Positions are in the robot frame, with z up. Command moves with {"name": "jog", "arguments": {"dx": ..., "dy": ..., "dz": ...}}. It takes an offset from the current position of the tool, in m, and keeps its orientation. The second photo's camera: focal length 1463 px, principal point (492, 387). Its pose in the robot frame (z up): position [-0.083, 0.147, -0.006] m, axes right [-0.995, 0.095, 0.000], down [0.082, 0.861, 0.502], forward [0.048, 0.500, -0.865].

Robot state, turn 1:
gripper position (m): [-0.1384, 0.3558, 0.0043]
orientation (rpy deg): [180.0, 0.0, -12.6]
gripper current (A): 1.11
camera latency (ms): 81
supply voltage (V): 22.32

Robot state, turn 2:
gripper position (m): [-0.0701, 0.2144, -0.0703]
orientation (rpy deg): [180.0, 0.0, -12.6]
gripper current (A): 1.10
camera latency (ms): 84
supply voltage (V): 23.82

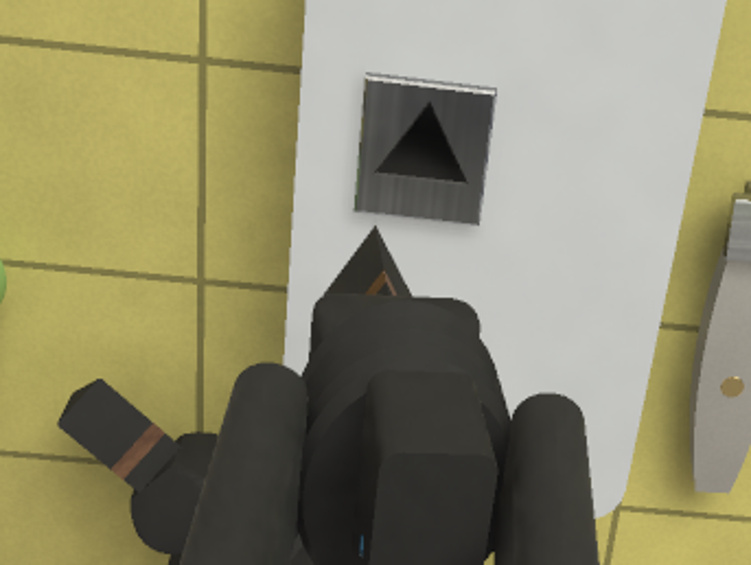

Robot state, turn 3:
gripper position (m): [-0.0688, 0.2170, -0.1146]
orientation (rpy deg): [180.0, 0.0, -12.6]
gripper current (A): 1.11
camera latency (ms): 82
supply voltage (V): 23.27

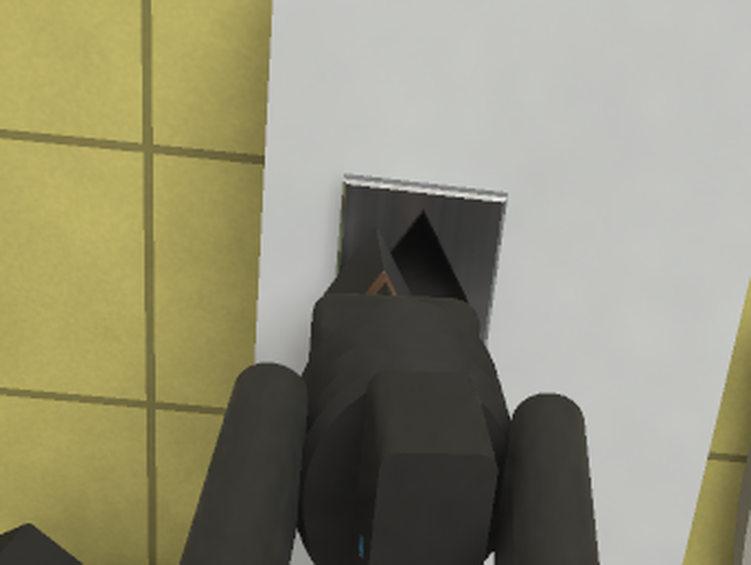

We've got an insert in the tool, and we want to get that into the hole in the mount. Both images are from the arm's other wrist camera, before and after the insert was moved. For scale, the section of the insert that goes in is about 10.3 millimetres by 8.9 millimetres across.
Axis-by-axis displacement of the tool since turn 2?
[0.0013, 0.0026, -0.0443]

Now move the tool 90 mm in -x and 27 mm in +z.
{"name": "jog", "arguments": {"dx": -0.0900, "dy": 0.0000, "dz": 0.0270}}

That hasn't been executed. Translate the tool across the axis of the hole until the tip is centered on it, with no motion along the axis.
{"name": "jog", "arguments": {"dx": -0.0051, "dy": 0.0011, "dz": 0.0000}}
